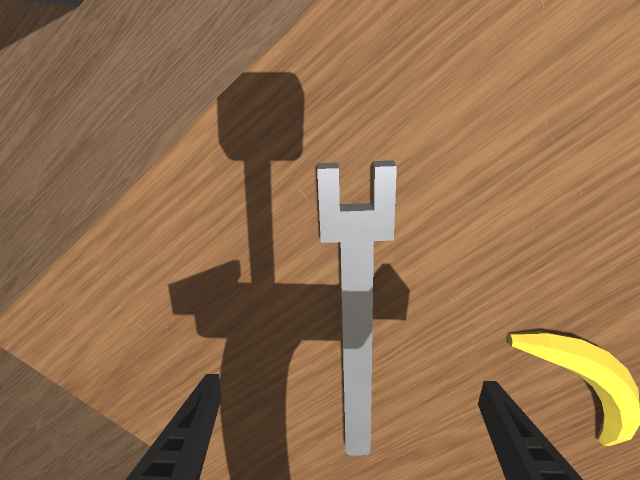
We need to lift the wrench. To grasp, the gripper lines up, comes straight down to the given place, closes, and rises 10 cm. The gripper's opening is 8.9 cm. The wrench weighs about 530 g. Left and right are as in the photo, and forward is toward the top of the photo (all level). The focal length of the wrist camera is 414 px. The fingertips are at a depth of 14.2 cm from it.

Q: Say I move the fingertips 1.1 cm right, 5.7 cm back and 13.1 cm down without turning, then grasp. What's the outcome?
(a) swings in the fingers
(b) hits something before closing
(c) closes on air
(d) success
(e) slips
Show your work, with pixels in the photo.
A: Open fingertips: (288, 302) and (419, 305)
Their height above the table: 0.5 cm
Way in: clear.
The fingers overlap it by 0.7 cm from their tips.
Width at the pads: 2.1 cm
Once gripped, the pads press on it head-on.
Weight: about 530 g
Center of mass: (357, 319), 1.3 cm horizontally from the middle of where it's gripped
The pads can hold that.
Answer: d

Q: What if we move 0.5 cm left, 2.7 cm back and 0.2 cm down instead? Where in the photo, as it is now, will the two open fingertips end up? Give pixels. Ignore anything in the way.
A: (216, 434) and (454, 441)

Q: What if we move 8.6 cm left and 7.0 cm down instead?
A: (82, 276) and (260, 280)

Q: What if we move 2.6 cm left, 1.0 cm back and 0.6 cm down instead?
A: (157, 393) and (399, 399)
